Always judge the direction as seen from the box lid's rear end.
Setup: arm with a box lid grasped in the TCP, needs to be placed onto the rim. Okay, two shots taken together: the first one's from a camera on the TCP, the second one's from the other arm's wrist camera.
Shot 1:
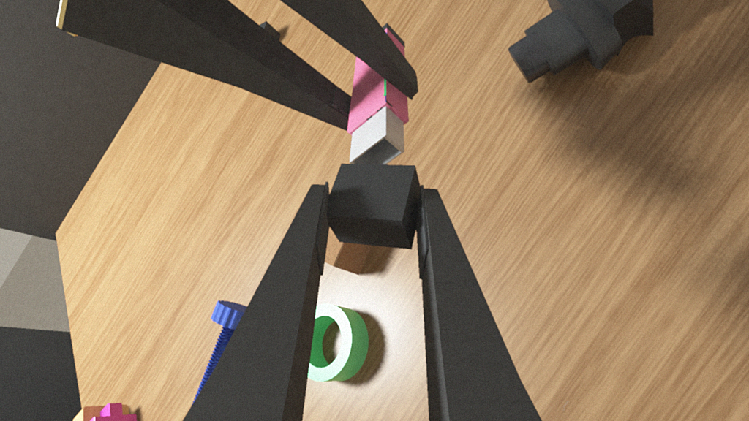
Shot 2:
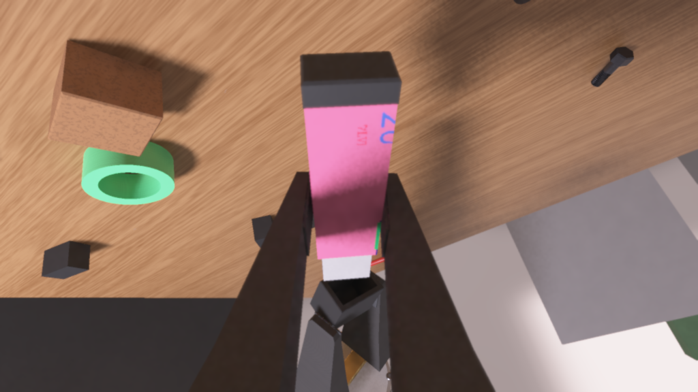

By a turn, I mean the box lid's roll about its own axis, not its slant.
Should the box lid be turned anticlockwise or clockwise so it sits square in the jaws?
clockwise
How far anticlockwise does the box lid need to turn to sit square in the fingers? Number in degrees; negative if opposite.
-16
